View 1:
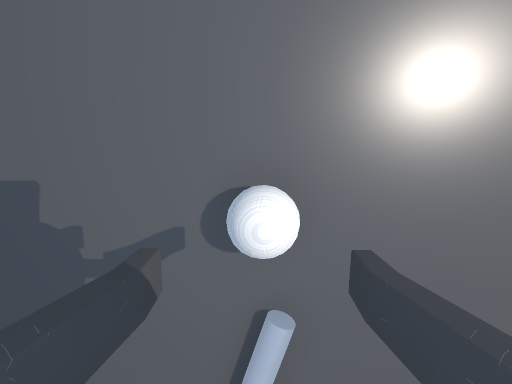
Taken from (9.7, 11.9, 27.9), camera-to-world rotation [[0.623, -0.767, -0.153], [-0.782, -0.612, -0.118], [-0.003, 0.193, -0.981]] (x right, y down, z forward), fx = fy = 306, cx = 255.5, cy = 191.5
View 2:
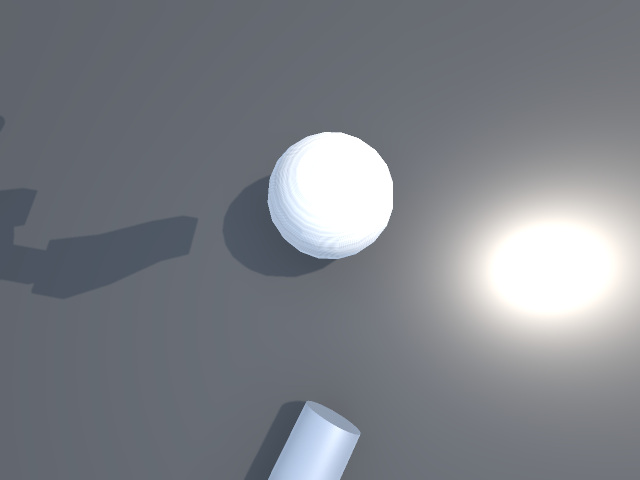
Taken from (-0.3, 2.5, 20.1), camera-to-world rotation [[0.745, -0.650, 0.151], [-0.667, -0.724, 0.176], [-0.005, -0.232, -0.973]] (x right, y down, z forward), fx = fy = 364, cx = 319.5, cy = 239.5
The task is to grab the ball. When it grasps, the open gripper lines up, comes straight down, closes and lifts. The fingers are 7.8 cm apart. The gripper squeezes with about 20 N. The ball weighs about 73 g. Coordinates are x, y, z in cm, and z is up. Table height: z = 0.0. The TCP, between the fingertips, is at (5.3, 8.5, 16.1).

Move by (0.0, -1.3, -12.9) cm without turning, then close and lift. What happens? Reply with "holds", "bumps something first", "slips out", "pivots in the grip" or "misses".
holds

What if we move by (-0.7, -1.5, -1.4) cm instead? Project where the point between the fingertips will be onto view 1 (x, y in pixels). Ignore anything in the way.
(271, 287)
